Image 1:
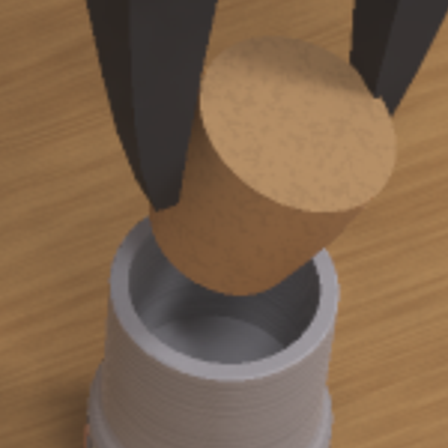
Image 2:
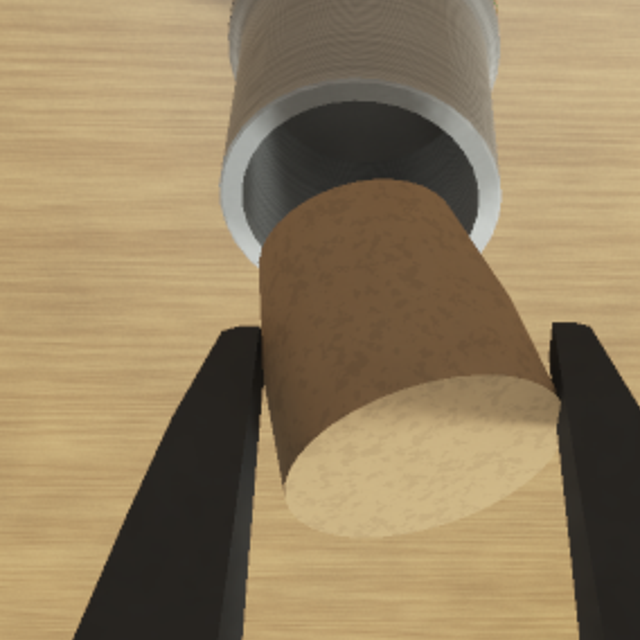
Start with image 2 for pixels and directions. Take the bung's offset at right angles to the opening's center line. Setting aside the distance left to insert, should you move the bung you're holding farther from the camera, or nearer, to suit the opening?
Farther
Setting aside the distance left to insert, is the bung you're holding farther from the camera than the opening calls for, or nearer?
Nearer
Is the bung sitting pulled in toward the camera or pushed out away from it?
Pulled in toward the camera, 2.3 mm.
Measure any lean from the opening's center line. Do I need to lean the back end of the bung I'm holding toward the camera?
Yes.
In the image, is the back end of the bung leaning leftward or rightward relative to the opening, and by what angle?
Rightward, 15°
